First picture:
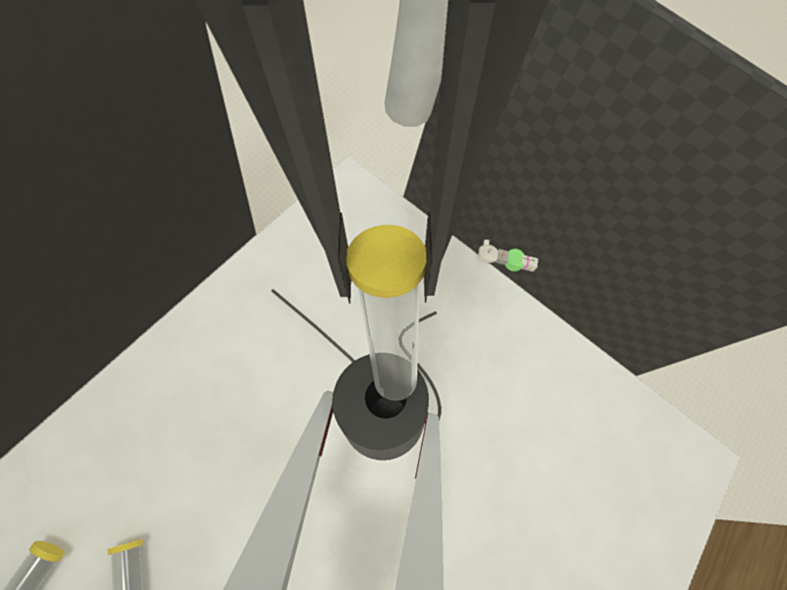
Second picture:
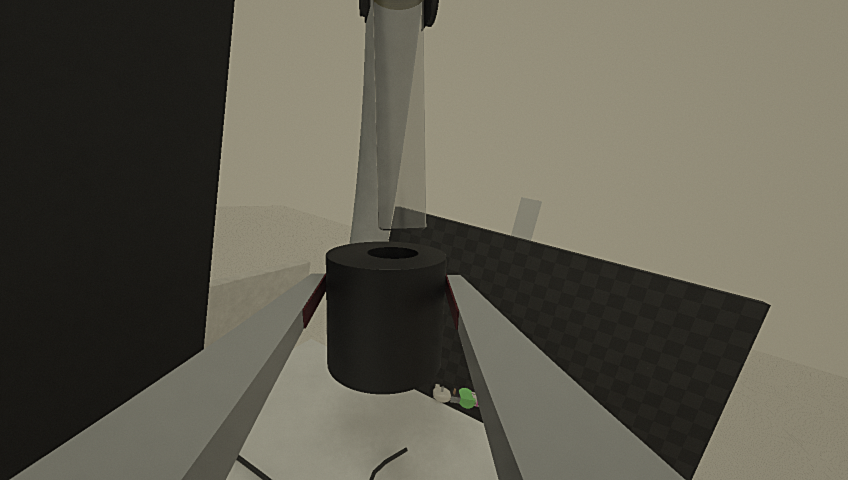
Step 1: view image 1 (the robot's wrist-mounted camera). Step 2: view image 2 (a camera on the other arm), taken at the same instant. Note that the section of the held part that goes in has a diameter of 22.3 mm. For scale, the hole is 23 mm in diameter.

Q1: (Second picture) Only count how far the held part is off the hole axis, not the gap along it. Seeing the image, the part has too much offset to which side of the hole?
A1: The right
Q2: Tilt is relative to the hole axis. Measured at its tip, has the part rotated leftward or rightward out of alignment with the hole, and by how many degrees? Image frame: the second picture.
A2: Rightward, 3°
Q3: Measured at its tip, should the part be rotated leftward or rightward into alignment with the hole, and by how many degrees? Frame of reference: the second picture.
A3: Leftward, 3°
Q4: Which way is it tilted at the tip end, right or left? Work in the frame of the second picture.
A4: right
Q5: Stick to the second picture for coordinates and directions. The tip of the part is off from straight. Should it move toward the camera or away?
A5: away
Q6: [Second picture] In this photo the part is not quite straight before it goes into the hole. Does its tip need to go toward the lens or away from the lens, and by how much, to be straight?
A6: Away from the lens, 6°
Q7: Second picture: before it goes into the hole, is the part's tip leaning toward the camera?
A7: yes
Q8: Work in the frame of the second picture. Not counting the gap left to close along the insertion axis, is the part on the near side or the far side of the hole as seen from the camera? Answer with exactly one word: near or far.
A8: far
